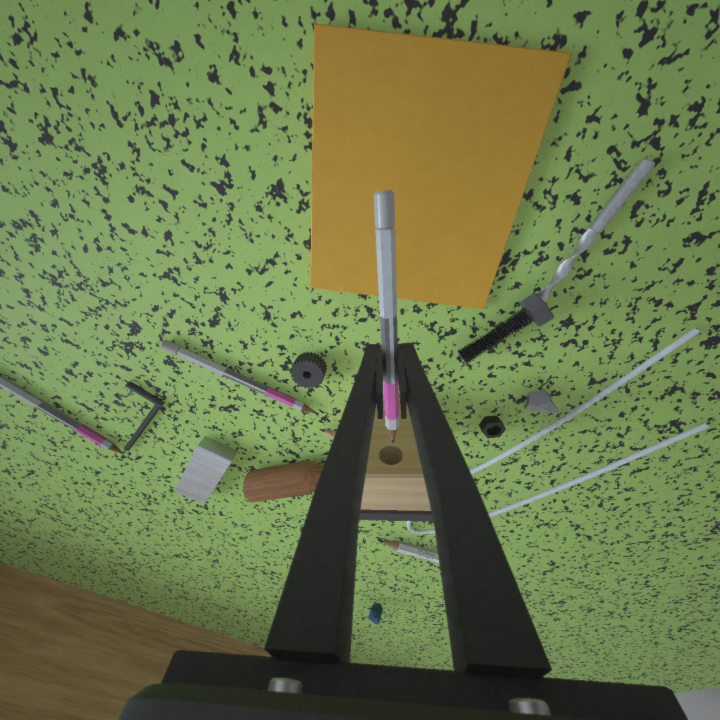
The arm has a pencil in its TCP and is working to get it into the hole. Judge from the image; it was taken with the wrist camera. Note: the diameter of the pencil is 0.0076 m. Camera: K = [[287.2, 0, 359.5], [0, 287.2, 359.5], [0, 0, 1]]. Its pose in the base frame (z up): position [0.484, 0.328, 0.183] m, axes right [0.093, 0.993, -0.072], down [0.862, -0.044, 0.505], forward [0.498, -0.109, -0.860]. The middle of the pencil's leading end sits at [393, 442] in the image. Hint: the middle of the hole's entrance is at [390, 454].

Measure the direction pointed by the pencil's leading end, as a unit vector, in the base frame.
[1.00, -0.01, 0.00]
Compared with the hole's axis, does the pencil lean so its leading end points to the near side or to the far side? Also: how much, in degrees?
0°
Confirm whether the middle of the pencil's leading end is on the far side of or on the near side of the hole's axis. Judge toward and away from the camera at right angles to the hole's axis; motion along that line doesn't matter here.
Near side
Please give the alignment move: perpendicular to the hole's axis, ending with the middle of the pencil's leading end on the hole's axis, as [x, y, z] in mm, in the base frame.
[0.0, -1.6, -5.2]
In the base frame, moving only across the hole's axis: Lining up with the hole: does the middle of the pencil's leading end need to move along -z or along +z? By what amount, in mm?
-z, 5.2 mm
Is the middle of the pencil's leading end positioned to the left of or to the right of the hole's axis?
Right
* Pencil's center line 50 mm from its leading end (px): [390, 369]
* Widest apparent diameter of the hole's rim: 24 px
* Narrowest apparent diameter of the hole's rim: 19 px
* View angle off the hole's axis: 41°
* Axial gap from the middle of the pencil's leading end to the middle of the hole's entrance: 16.1 mm
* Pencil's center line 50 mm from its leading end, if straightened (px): [390, 369]
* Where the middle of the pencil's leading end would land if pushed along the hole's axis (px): [393, 461]
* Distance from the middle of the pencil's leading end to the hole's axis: 5.5 mm
